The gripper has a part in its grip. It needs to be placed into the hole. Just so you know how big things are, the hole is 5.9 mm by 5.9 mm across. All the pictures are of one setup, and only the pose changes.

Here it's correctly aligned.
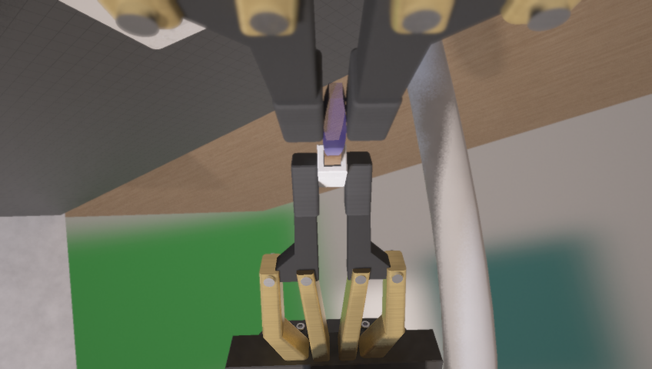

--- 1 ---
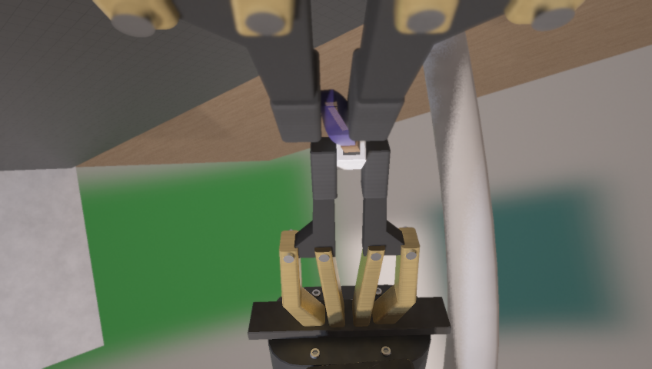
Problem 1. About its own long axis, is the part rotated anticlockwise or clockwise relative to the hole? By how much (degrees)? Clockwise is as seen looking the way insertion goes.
0°
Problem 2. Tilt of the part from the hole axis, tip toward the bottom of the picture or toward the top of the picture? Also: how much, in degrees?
Down, 1°
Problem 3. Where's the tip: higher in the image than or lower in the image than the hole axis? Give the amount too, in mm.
Higher, 0.2 mm
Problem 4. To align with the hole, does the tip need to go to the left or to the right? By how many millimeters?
Left, 0.2 mm
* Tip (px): (352, 144)

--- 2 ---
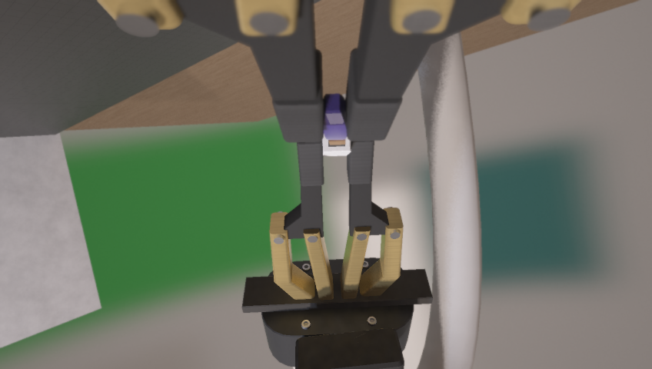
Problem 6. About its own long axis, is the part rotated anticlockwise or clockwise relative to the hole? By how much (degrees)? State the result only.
Clockwise, 1°
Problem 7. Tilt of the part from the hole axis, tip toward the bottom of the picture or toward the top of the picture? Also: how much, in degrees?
Down, 2°
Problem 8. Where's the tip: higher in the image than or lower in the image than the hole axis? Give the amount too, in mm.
Lower, 0.3 mm
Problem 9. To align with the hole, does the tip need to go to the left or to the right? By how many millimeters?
Left, 0.1 mm
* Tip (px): (337, 137)

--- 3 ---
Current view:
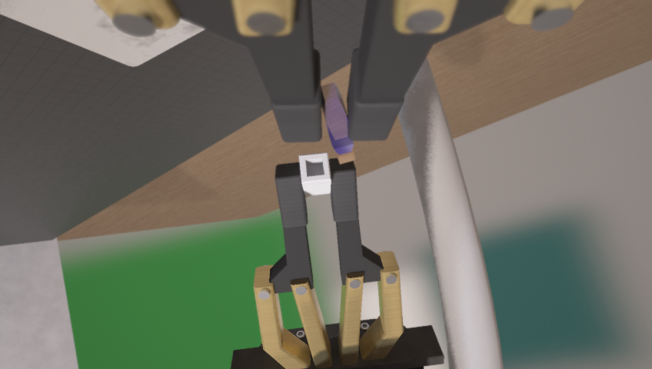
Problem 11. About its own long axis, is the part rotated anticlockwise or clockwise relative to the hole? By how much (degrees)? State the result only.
Anticlockwise, 8°
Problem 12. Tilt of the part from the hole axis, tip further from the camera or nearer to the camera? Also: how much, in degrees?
Further, 1°
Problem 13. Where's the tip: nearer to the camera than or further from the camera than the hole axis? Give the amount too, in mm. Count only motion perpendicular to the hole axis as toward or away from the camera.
Further, 4.1 mm
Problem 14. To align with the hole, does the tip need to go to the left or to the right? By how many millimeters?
Left, 10.1 mm
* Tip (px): (345, 154)

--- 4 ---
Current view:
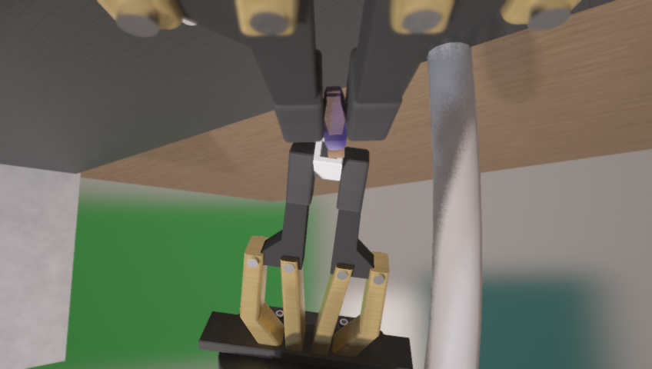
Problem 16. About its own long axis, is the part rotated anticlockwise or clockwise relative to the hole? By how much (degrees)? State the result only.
Anticlockwise, 9°
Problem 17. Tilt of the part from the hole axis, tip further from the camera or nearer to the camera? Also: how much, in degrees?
Further, 4°
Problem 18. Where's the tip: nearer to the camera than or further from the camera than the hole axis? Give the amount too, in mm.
Nearer, 0.7 mm
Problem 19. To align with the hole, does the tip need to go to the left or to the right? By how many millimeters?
Left, 2.2 mm
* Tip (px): (336, 150)

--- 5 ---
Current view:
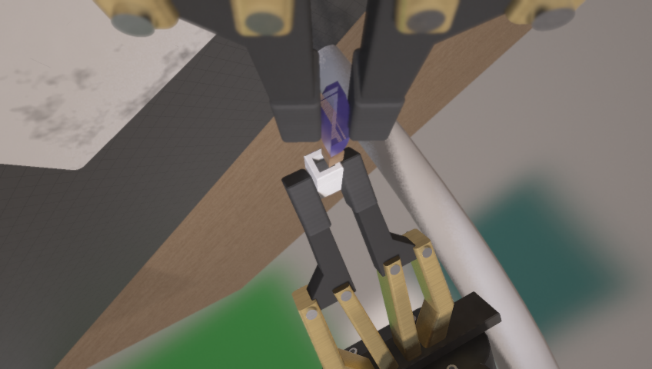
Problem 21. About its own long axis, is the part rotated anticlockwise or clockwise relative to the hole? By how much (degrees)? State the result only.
Anticlockwise, 2°
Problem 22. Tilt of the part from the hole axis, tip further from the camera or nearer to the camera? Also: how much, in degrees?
Further, 6°
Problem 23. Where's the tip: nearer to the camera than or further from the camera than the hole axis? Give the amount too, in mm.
Further, 1.4 mm
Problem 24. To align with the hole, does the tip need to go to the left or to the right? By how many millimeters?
Left, 2.8 mm
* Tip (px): (332, 157)

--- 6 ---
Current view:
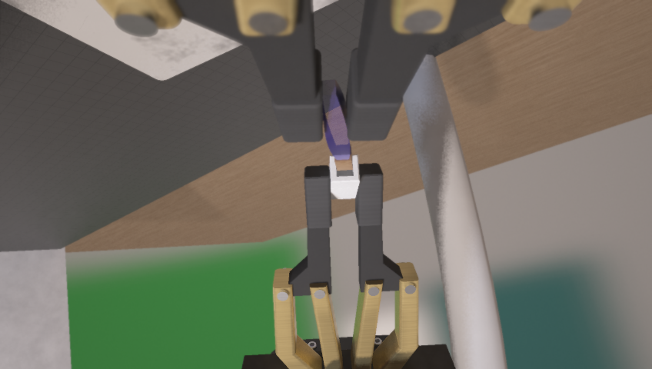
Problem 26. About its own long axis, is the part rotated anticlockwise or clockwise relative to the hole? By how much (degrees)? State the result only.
Clockwise, 1°
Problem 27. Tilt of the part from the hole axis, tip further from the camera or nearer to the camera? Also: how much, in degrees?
Further, 2°
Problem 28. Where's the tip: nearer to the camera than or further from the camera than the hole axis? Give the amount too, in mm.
Nearer, 0.1 mm
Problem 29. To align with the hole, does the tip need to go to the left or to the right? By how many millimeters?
Right, 0.2 mm
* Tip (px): (344, 162)

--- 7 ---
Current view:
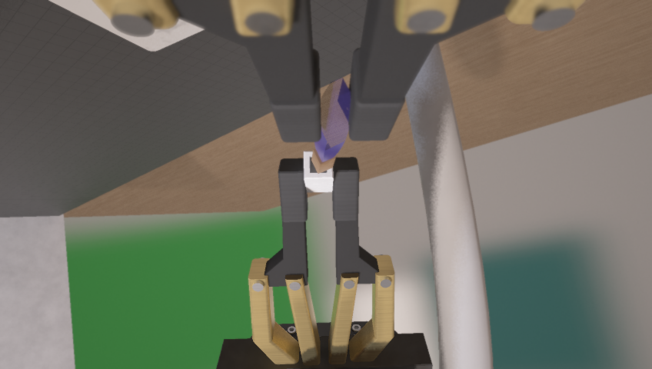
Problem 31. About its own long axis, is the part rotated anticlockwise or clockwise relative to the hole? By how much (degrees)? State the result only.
Anticlockwise, 24°
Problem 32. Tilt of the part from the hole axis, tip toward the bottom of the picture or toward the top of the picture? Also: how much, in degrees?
Down, 4°
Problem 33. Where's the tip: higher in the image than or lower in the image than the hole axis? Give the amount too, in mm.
Lower, 0.6 mm
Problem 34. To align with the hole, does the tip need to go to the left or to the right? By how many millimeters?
Left, 1.2 mm
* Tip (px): (321, 164)
